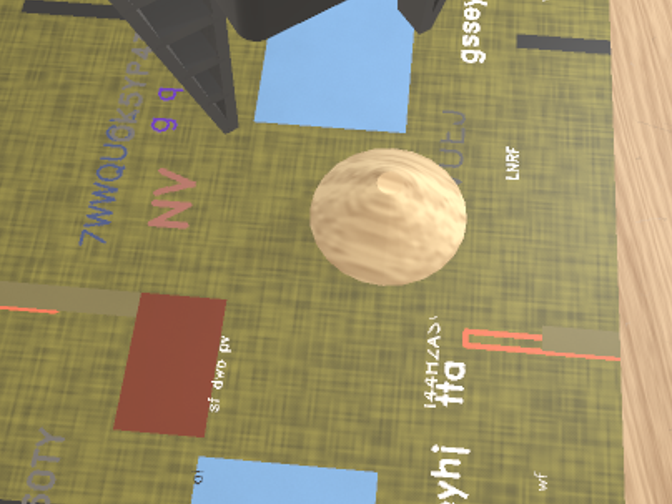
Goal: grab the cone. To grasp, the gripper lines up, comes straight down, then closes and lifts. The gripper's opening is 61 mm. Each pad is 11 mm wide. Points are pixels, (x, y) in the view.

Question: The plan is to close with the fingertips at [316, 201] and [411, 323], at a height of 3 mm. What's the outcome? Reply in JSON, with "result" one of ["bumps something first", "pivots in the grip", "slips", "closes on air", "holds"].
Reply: {"result": "bumps something first"}
